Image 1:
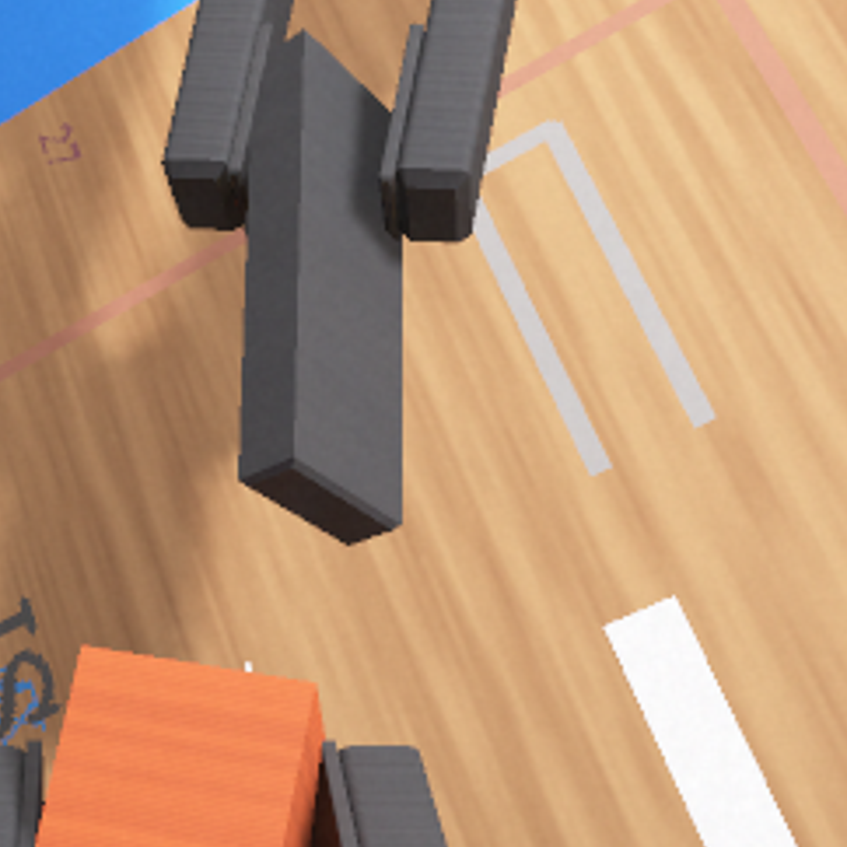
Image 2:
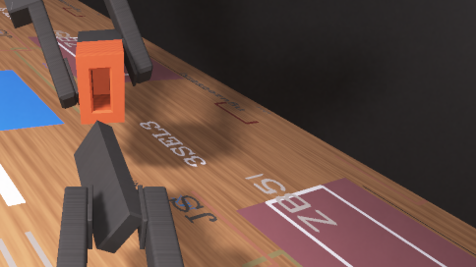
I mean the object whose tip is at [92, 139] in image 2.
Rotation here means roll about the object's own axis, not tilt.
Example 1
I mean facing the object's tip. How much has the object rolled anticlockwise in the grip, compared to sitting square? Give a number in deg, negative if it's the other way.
+32

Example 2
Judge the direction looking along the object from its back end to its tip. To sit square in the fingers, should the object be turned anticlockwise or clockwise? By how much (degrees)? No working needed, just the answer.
anticlockwise, 32°

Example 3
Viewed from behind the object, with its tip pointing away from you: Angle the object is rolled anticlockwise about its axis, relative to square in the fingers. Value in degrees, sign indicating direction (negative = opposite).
-32
